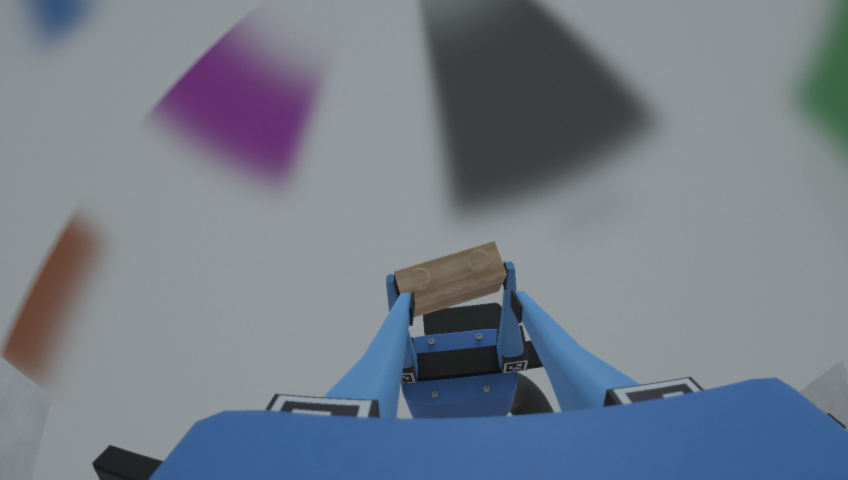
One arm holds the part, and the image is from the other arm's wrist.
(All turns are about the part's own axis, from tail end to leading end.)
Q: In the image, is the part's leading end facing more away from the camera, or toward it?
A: toward

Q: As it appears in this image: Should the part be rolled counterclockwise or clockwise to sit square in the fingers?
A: clockwise

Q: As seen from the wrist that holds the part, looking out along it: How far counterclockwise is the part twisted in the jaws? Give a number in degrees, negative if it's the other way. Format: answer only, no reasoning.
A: -11.2

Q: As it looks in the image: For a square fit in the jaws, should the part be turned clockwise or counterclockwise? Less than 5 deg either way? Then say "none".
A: clockwise
